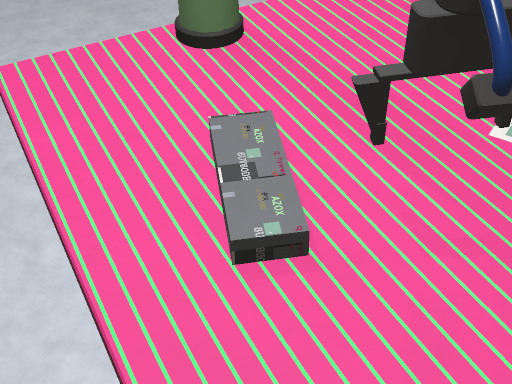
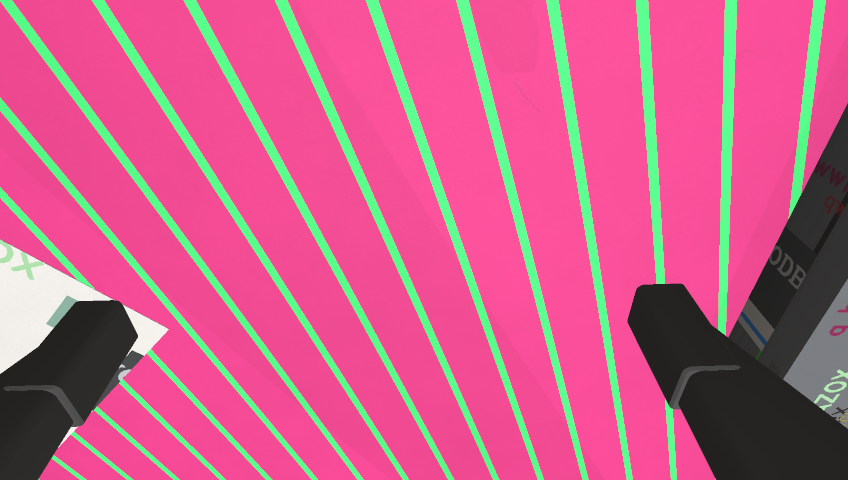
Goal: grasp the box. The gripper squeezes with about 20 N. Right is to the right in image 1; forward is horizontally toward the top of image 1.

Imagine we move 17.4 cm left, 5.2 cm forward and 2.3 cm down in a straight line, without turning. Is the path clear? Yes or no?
Yes
